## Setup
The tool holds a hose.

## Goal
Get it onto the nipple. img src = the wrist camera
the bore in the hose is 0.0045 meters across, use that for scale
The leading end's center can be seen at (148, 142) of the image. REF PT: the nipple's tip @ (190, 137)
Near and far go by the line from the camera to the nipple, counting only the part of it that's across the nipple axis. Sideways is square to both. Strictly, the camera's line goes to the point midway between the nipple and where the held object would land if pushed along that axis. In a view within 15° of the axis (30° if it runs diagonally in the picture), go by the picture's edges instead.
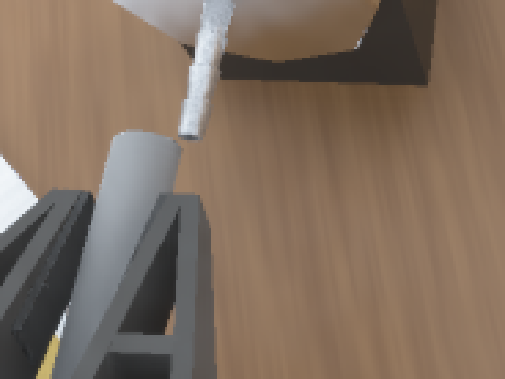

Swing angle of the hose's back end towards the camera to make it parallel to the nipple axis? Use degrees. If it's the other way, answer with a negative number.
-1
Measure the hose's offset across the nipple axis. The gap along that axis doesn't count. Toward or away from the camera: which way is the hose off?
Away from the camera
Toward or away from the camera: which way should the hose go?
Toward the camera
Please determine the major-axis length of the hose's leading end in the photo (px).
71 px
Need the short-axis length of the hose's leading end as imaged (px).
22 px
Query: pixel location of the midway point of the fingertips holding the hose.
(132, 209)
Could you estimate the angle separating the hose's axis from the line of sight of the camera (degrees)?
71 degrees
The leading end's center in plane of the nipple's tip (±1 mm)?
Yes
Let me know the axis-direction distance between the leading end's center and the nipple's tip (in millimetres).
0.2 mm
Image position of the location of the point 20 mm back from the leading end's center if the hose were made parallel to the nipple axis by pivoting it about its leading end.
(113, 294)
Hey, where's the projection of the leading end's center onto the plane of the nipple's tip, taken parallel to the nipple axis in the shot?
(148, 141)
